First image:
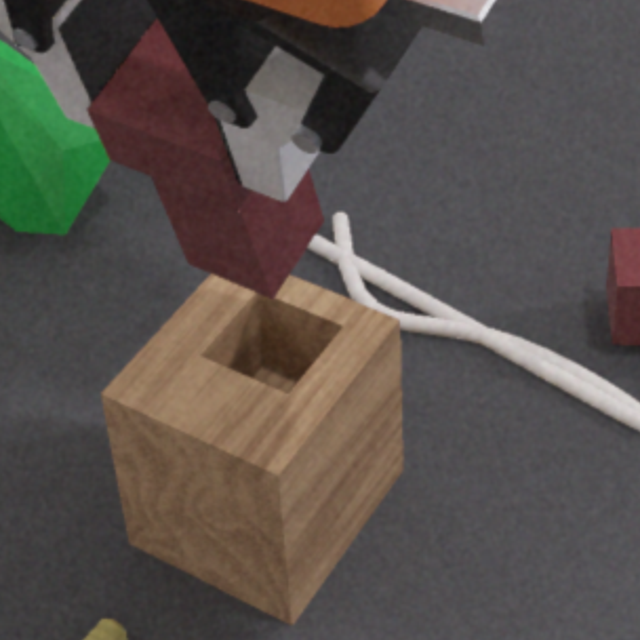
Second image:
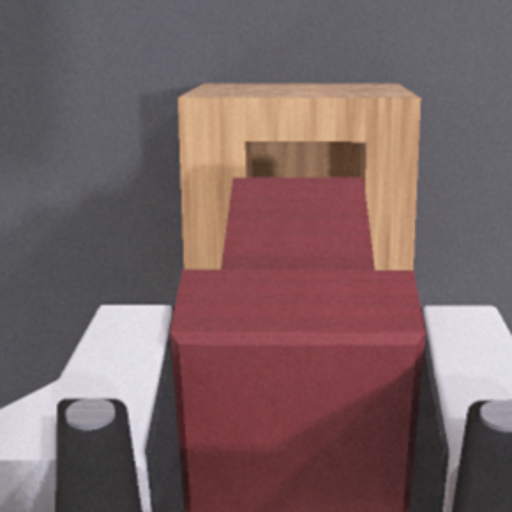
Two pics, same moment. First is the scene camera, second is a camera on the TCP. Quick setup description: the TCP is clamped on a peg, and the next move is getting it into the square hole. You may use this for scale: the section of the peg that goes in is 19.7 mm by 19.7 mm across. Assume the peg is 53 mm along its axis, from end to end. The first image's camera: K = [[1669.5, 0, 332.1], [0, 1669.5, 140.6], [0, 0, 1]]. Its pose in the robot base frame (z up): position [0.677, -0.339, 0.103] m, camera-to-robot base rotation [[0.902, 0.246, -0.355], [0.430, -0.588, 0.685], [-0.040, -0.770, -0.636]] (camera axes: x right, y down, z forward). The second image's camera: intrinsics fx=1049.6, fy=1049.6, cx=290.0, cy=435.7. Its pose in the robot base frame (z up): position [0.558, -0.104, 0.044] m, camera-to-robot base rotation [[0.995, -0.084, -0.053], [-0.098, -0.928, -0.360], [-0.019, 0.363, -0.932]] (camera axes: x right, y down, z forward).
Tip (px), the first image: [256, 242]
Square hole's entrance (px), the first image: [272, 340]
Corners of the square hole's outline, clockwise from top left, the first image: [257, 290], [344, 326], [288, 394], [199, 355]
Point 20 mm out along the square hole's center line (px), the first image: [266, 270]
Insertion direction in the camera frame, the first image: [0.04, 0.77, 0.64]
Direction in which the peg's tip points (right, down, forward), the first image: [0.16, 0.60, 0.79]
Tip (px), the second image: [298, 237]
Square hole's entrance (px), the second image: [305, 203]
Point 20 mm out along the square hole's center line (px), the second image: [304, 222]
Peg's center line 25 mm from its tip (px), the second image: [297, 317]
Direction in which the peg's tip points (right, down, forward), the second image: [0.01, -0.59, 0.81]
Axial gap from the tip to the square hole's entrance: 28.0 mm
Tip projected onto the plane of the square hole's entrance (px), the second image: [300, 208]
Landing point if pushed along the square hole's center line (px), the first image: [266, 342]
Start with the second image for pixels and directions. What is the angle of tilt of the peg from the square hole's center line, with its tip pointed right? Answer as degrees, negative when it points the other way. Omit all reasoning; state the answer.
-0.6
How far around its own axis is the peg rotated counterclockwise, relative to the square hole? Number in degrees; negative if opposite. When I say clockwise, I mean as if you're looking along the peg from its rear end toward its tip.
-0.1
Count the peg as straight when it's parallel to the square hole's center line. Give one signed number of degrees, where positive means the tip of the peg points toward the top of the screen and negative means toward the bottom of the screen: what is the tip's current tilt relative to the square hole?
15.0
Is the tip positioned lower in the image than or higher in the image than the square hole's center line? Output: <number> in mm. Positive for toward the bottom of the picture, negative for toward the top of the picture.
1.0
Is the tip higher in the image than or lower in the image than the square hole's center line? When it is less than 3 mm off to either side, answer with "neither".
neither
